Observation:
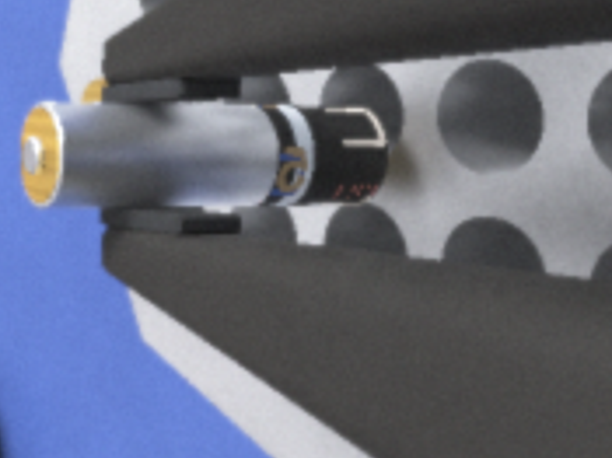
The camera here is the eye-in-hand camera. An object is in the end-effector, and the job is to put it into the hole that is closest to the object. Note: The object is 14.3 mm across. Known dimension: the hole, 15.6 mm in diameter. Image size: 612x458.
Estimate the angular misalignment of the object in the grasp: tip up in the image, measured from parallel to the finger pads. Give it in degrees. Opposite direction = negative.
0
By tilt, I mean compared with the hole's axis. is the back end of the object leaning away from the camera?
yes
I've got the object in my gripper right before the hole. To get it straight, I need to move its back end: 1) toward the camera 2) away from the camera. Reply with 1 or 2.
1
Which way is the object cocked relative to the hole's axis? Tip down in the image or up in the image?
down
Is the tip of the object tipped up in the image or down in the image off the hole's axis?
down
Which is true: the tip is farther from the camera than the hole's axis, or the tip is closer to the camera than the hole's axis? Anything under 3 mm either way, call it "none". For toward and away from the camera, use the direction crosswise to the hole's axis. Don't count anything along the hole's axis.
none
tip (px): [356, 155]
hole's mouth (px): [359, 112]
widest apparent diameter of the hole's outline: 105 px
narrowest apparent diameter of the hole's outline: 84 px
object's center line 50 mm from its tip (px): [38, 155]
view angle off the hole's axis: 42°
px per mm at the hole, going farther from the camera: 5.4
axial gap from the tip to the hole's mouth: 4.0 mm
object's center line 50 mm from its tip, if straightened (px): [74, 201]
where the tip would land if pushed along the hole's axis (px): [376, 152]
